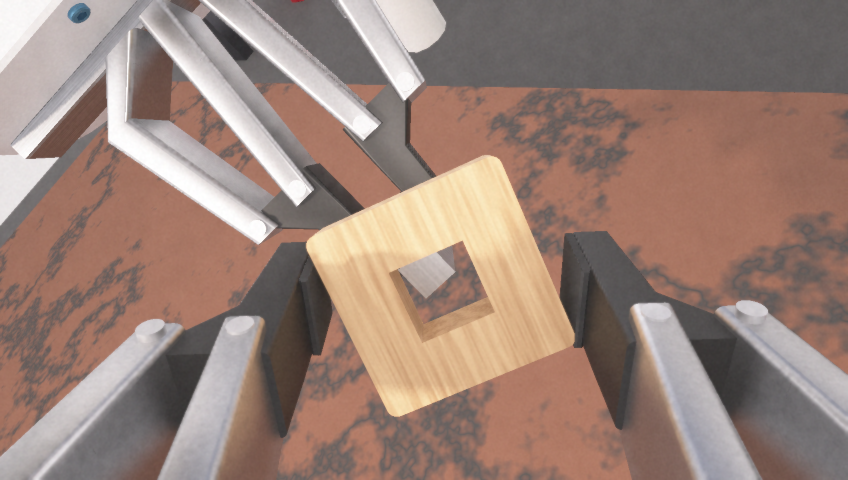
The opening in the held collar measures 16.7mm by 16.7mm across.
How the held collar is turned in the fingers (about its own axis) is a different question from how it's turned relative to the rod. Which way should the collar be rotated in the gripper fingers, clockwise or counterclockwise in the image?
Clockwise
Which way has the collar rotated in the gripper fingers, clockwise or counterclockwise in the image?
Counterclockwise
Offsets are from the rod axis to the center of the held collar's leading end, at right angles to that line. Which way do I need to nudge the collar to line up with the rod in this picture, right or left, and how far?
Left, 4 mm
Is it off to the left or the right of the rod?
right
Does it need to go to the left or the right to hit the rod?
left
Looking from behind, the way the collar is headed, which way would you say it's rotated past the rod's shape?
Clockwise.
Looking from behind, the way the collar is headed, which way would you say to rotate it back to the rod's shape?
Counterclockwise.
